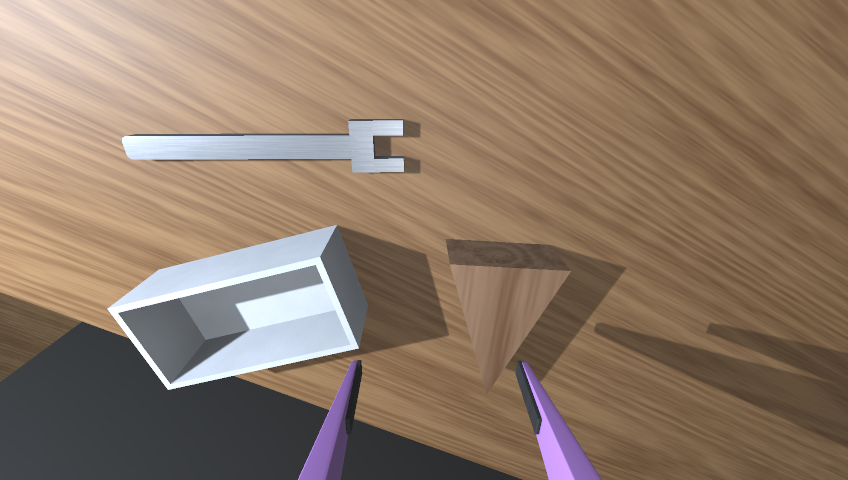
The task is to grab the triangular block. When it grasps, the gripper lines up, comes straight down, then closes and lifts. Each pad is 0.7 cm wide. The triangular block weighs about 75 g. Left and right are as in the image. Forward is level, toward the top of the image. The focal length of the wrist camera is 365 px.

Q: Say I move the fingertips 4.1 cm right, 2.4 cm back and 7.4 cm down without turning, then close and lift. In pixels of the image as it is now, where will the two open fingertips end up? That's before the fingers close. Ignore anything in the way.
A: (446, 308) and (547, 309)

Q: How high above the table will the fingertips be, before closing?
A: 2.9 cm

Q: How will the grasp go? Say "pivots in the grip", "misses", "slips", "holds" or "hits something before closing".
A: holds

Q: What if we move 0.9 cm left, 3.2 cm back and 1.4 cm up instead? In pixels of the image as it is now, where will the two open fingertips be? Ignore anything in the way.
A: (340, 449) and (493, 449)

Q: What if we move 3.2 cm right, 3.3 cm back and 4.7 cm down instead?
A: (433, 350) and (545, 350)
